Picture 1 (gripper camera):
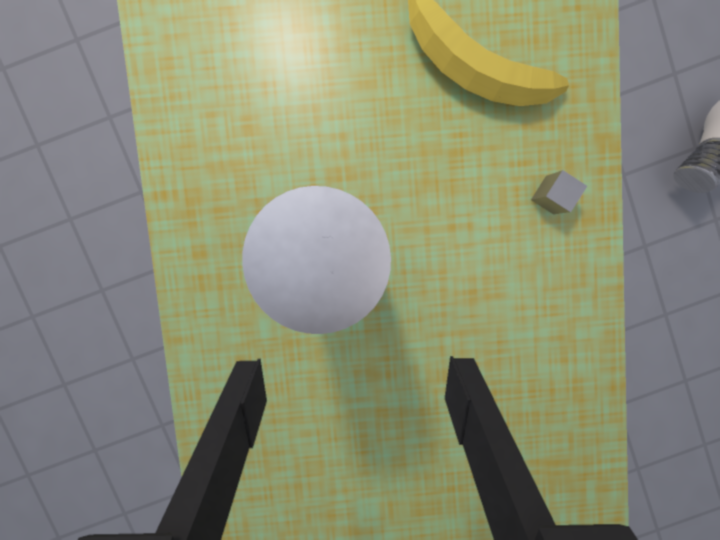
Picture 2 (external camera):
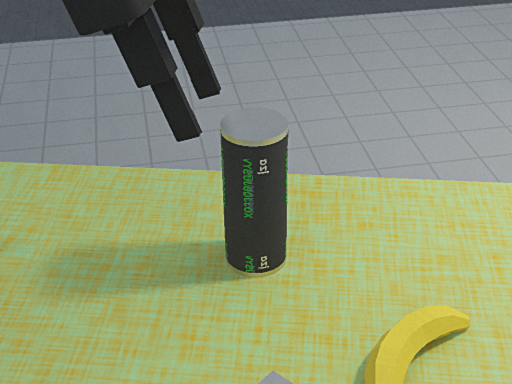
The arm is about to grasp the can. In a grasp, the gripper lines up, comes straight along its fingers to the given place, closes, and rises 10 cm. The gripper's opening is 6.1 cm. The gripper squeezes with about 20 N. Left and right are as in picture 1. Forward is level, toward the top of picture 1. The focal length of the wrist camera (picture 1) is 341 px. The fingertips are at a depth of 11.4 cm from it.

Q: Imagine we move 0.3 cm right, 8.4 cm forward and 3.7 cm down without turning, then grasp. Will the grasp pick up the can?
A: No.

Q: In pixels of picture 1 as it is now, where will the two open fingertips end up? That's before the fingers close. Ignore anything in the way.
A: [290, 152] and [435, 151]

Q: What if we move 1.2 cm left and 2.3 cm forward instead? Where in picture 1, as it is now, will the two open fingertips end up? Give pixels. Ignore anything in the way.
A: [225, 311] and [412, 309]
